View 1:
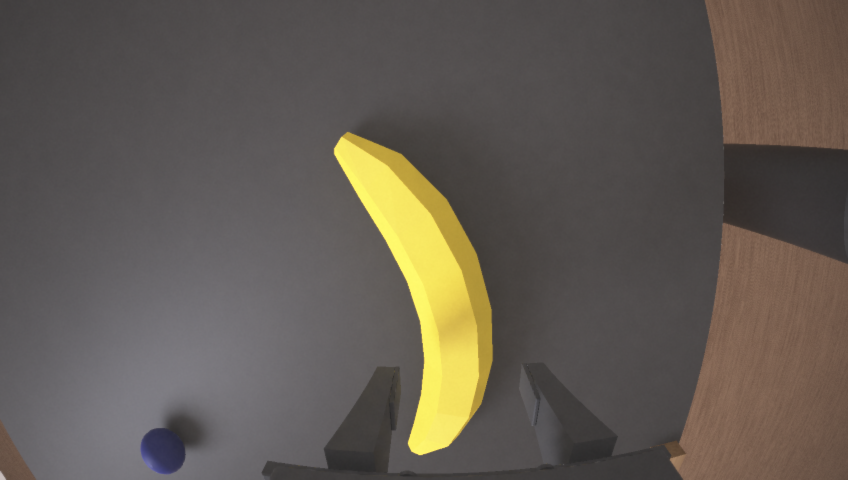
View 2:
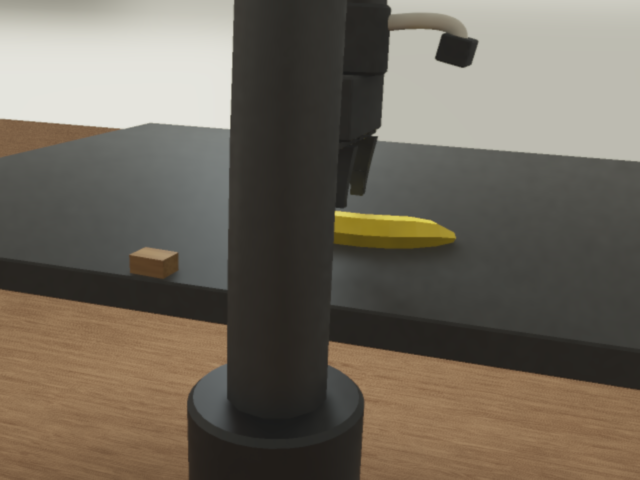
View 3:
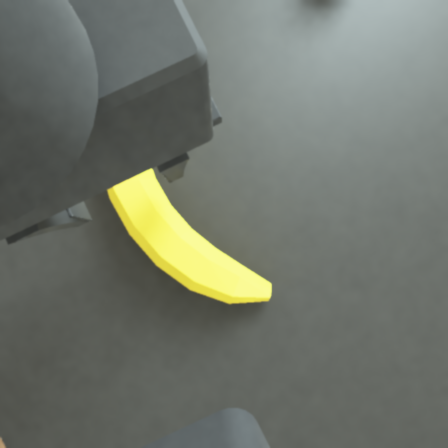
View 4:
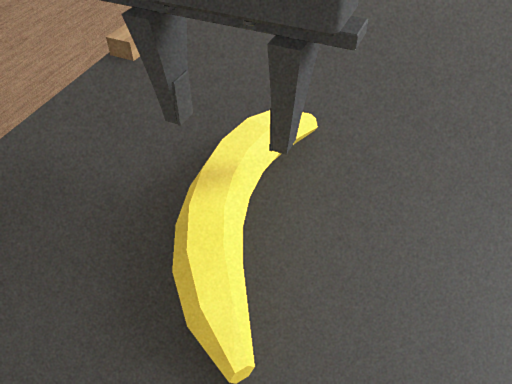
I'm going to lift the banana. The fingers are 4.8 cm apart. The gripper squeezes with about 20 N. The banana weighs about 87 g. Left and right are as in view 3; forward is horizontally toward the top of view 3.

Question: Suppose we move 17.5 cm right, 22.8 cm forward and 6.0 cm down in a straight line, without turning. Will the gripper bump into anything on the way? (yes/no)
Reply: yes
